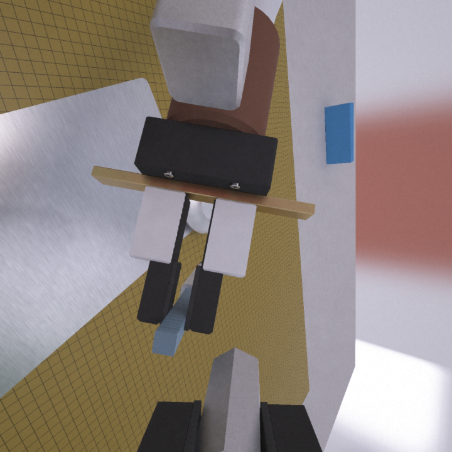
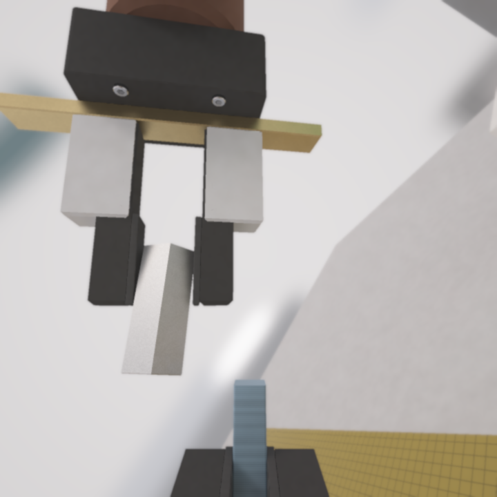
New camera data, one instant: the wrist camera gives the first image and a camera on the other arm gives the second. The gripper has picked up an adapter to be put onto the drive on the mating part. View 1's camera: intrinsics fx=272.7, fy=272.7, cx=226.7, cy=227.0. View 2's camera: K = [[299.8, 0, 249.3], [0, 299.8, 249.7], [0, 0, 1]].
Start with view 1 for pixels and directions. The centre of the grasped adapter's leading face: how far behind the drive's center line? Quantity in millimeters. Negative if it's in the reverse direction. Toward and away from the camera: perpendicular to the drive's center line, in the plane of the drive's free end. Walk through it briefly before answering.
View 1: leading end at [236, 369], drive at [164, 343]
View 2: leading end at [152, 374], drive at [249, 382]
Let g be the gap along the axis, d the offset away from view 1's camera, and s the offset to the right in view 1
s ≈ 31.5 mm
In view 1 it looks -4.8 mm out along the axis: 0.48 g + 0.85 d - 0.22 s = -4.8
In view 2 it looks 2.3 mm out along the axis: 0.98 g + 0.17 d + 0.01 s = 2.3
Solving: g = 1.8 mm, d = 1.5 mm
Final answer: 1.5

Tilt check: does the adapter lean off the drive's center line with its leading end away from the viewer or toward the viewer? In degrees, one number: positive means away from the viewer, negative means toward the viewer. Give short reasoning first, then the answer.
Leading end at [236, 369]
30 mm back along its center line: [230, 439]
If it were straight, that would be at [236, 426]
The difference has a component of 15.1 px away from the viewer
At about 3.19 px/mm, that's 15.1 / 3.19 = 4.7 mm
Its back end leans asin(4.7 / 30) = 9° that way, so its leading end points toward the viewer
Final answer: -9

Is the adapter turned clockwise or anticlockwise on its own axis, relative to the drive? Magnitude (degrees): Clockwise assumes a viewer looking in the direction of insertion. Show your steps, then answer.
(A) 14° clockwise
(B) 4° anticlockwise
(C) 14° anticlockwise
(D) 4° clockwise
Across its leading end, its midline runs from [214, 369] to [258, 369]
Matched to the drive, that would run from [214, 365] to [258, 374]
So it's rolled about 14° anticlockwise
Final answer: C
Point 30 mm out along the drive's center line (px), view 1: [138, 389]
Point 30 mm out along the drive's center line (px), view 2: [249, 285]
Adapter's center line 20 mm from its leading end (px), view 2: [161, 312]
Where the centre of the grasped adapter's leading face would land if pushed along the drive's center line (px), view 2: [152, 379]
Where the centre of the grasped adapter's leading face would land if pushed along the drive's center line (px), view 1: [236, 367]
